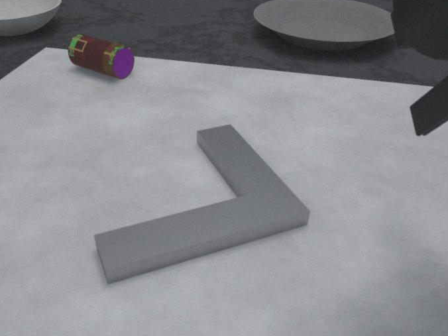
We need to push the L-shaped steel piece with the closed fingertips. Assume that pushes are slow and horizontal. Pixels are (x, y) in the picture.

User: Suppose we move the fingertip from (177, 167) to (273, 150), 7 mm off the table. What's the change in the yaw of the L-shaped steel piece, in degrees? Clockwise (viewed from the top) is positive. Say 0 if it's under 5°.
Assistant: 28
